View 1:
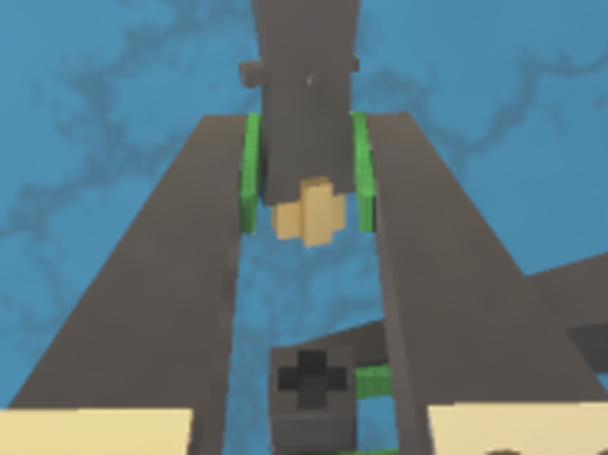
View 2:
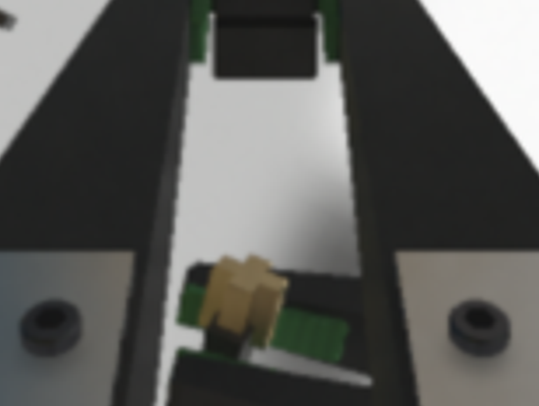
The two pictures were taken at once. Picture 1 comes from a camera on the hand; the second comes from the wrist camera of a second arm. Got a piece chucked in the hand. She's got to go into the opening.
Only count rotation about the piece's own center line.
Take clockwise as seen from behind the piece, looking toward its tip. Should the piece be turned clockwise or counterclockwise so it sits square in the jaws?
clockwise
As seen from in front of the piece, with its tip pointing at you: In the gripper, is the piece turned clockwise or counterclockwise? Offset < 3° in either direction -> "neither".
clockwise
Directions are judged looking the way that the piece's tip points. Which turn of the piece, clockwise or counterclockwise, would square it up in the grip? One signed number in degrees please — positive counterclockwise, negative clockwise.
-16.9
